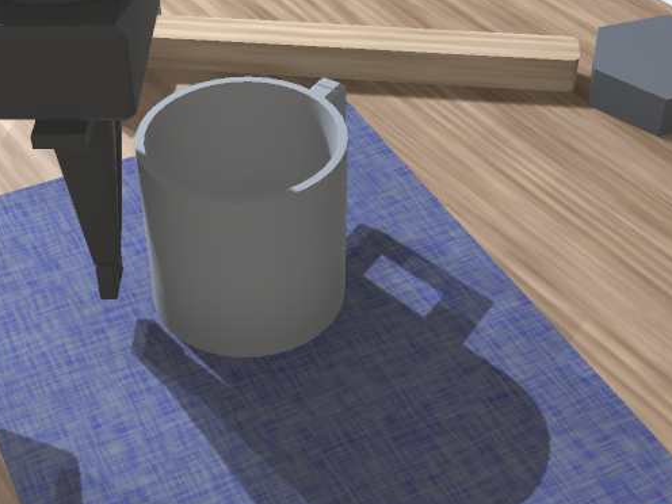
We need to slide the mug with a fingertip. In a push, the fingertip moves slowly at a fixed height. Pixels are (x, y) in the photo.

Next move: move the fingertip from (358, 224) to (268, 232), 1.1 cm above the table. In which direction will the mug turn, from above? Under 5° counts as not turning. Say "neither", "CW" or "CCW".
CCW

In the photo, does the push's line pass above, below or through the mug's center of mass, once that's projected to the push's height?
Above it

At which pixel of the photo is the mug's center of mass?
(254, 220)

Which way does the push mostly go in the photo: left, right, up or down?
left
